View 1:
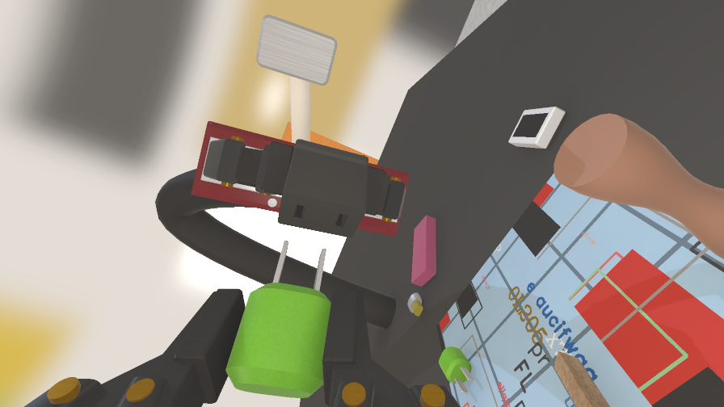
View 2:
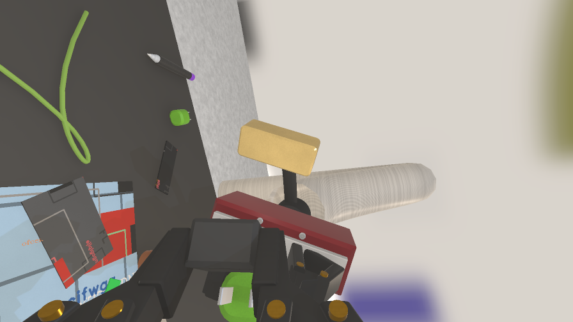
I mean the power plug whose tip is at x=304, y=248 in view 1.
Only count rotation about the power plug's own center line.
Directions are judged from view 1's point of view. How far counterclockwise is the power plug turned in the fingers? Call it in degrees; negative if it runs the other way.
-15

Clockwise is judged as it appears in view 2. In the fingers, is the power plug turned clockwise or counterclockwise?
counterclockwise

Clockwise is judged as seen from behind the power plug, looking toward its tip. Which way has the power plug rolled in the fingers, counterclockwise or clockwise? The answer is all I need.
clockwise
